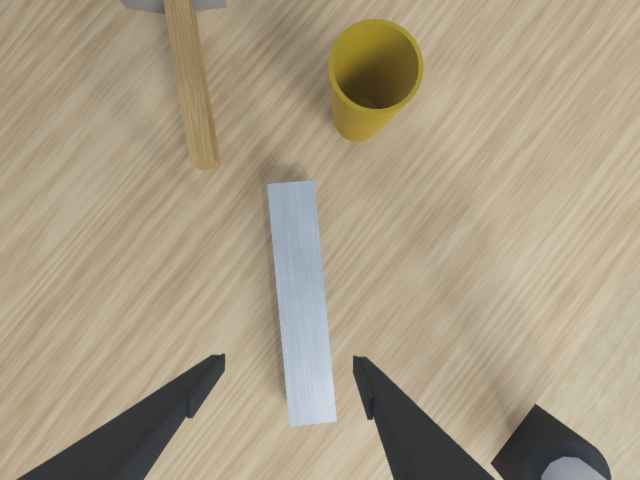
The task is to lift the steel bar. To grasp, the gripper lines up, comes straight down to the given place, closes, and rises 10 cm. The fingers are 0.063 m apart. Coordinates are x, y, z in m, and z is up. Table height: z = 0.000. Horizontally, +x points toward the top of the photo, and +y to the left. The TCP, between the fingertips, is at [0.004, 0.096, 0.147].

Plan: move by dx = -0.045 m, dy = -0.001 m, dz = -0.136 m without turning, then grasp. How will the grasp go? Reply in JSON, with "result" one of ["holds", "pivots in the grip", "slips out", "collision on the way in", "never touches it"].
{"result": "pivots in the grip"}
